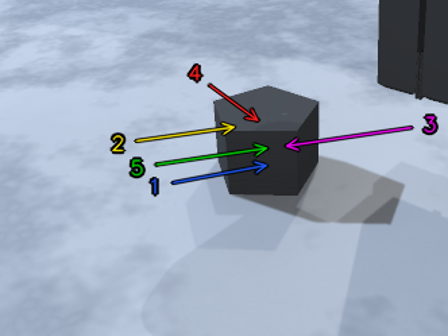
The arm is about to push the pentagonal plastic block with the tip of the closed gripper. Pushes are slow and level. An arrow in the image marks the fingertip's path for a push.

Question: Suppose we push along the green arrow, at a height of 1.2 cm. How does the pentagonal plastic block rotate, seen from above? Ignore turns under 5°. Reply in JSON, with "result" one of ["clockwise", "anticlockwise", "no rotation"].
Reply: {"result": "anticlockwise"}
